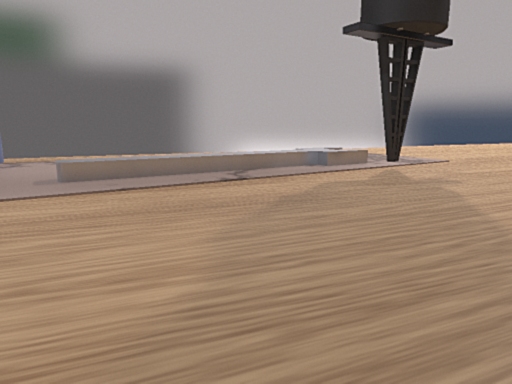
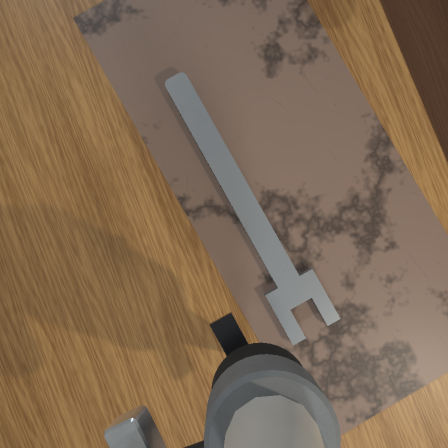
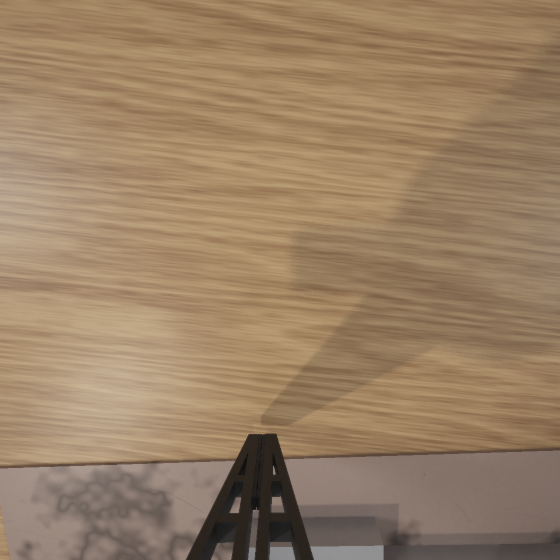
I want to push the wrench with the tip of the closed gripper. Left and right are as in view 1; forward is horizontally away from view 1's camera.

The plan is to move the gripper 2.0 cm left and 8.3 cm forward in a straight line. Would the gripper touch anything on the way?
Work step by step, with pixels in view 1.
Path of the gripper's tip: [392, 161] to [348, 154]
Height above the table: 0.6 cm to 0.6 cm
After 3.9 cm, a finger hits the wrench at [367, 149].
Answer: Yes
